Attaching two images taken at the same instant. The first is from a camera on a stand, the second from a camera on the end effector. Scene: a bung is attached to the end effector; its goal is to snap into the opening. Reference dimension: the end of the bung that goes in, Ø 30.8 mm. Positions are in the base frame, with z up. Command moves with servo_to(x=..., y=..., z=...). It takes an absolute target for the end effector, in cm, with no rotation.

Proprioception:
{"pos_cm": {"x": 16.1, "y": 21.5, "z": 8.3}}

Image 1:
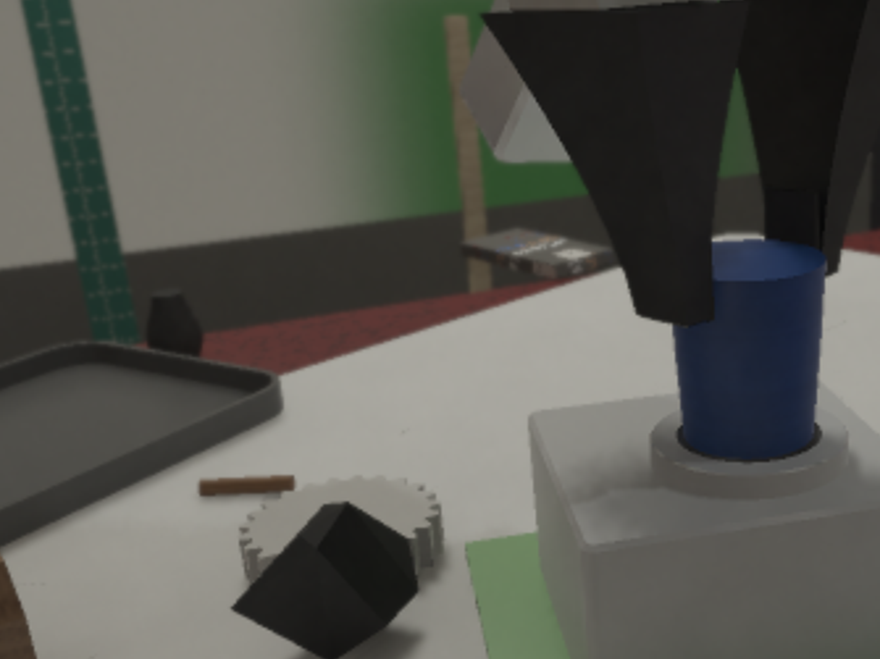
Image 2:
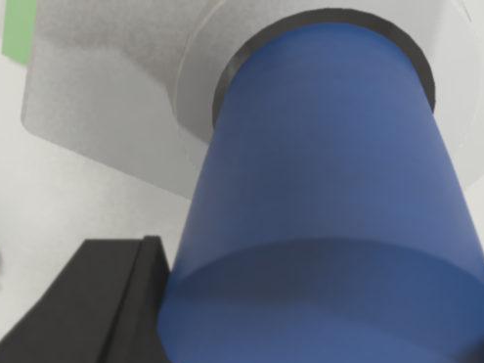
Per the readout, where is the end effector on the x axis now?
16.1 cm
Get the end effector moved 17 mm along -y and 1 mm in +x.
servo_to(x=16.2, y=19.8, z=8.3)
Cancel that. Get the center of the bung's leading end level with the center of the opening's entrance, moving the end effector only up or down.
servo_to(x=16.1, y=21.5, z=8.3)
